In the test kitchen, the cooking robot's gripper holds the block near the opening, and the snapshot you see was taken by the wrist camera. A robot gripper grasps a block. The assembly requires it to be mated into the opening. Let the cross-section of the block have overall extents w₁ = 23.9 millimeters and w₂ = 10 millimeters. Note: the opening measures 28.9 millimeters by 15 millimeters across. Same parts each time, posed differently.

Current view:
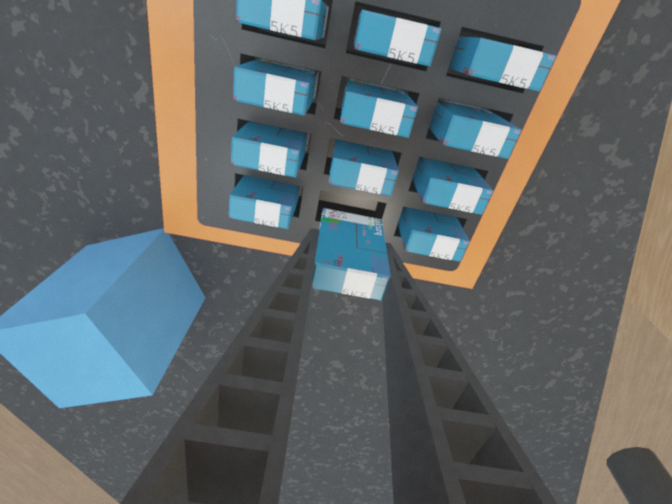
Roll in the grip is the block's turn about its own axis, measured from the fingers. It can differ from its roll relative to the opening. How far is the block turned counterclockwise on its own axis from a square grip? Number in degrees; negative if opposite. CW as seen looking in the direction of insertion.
0

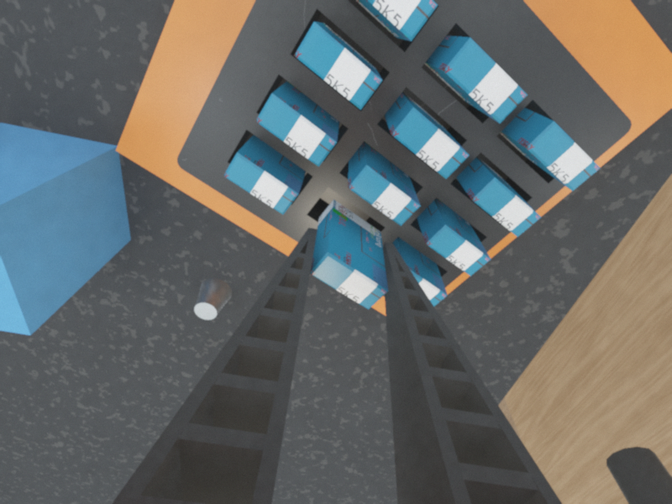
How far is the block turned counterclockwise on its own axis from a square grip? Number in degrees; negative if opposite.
-25

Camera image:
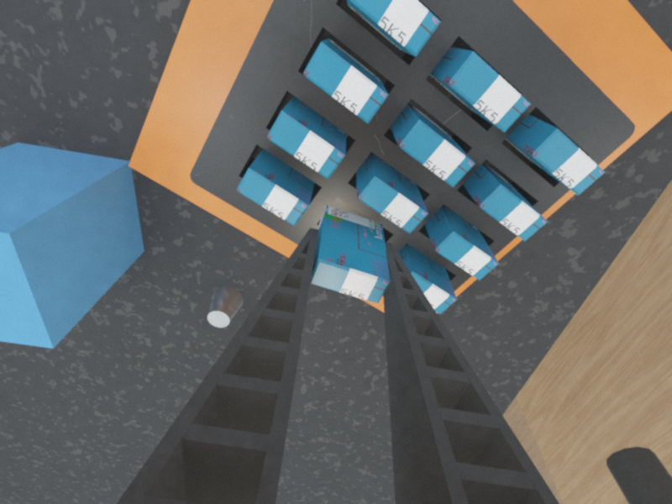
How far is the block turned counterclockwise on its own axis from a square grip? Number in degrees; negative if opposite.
-8
